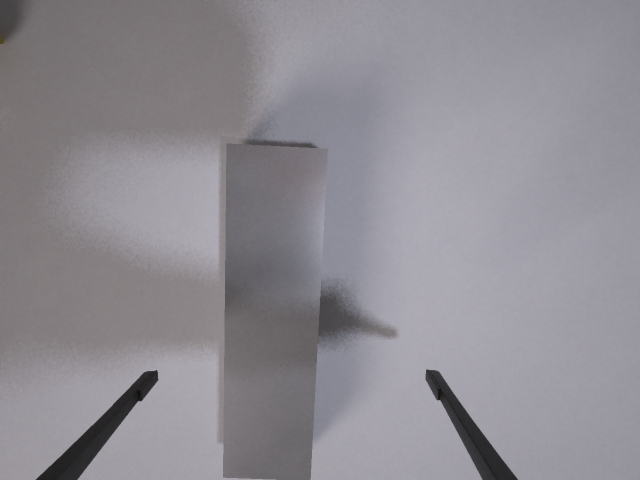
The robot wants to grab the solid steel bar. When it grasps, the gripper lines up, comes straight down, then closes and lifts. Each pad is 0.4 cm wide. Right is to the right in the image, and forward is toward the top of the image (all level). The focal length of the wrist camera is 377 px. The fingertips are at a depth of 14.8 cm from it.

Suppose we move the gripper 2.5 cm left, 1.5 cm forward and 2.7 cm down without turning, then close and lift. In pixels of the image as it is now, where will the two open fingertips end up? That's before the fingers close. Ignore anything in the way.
[124, 314] and [354, 313]

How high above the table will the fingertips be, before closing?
0.7 cm

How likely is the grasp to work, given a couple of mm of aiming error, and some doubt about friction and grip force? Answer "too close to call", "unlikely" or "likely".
likely

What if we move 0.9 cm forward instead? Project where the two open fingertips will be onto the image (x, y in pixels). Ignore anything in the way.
[155, 353] and [425, 353]

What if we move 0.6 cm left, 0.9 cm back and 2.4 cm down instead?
[168, 366] and [396, 365]

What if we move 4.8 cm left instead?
[36, 375] and [304, 374]
